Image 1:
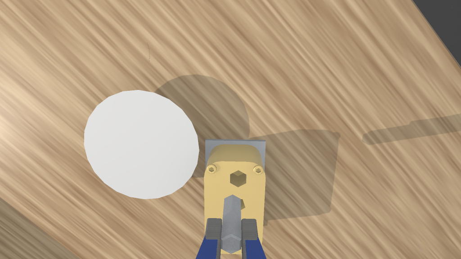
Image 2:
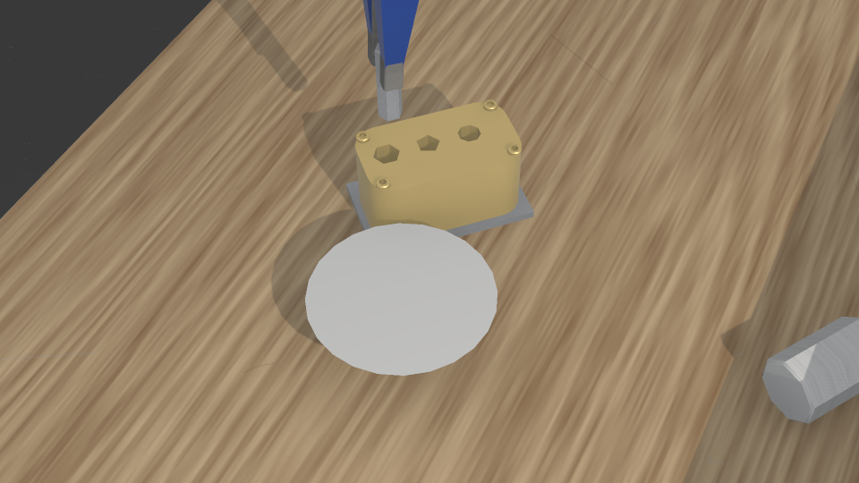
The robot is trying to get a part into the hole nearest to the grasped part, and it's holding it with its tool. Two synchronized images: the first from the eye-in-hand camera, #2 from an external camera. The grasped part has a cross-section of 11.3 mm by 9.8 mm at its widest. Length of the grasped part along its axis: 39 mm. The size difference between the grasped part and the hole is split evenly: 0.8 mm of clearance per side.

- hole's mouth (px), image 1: [238, 178]
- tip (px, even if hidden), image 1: [232, 202]
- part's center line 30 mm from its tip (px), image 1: [231, 232]
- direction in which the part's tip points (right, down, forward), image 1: [0.02, -0.28, 0.96]
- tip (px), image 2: [390, 114]
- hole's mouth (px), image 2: [386, 154]
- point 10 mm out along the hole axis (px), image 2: [385, 138]
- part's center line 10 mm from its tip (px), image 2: [389, 97]
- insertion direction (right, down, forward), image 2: [0.01, 0.65, 0.76]
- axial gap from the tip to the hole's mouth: 28.5 mm
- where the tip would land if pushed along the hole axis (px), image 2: [392, 158]
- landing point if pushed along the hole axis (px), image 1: [233, 181]
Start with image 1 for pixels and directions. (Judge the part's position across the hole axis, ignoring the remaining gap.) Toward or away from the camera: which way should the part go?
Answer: Toward the camera
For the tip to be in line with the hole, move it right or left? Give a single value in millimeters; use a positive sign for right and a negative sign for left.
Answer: 3.6
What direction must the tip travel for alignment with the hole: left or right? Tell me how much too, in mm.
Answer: right, 3.6 mm
